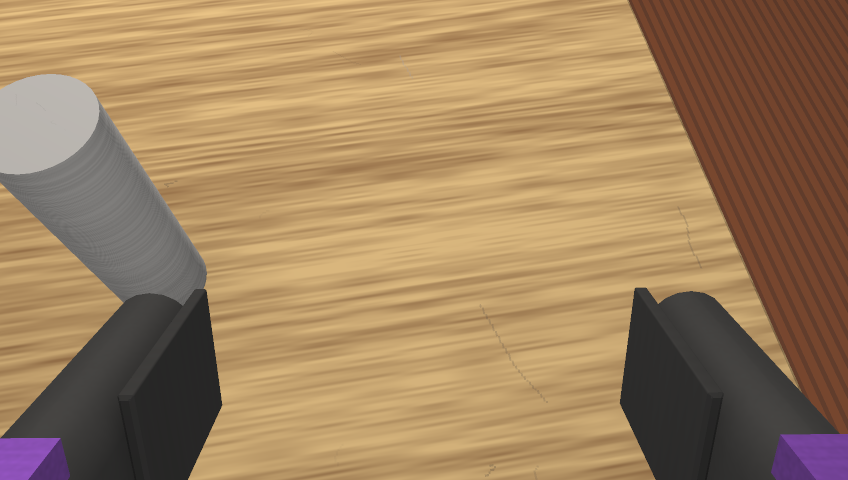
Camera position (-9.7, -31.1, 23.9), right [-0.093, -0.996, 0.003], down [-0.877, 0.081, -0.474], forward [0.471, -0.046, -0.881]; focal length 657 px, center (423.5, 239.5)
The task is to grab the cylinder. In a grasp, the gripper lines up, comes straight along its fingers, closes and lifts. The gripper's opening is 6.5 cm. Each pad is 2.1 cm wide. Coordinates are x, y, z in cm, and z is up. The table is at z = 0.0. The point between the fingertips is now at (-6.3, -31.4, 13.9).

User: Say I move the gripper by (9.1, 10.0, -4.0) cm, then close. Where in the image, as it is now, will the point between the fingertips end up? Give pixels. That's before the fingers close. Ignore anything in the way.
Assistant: (23, 106)

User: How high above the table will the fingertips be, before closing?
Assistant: 9.9 cm

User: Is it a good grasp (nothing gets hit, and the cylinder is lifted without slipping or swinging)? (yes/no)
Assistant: yes

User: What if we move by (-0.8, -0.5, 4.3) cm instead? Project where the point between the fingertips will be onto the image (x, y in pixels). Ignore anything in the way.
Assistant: (476, 279)

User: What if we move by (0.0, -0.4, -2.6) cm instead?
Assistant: (440, 389)

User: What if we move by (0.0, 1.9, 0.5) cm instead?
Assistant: (291, 347)

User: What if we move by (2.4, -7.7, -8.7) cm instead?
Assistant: (670, 344)

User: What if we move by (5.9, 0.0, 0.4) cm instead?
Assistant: (393, 51)

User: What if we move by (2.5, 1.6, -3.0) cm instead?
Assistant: (336, 292)

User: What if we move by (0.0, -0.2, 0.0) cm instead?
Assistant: (433, 346)
